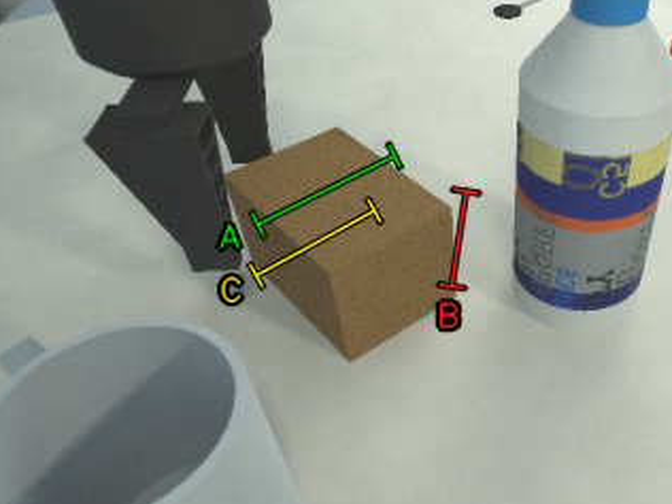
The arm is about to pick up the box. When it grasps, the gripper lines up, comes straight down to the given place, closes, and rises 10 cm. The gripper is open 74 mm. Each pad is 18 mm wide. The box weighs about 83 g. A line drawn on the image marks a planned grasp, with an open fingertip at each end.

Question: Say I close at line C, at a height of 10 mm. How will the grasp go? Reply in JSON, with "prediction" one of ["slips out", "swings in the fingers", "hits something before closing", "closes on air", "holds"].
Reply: {"prediction": "holds"}
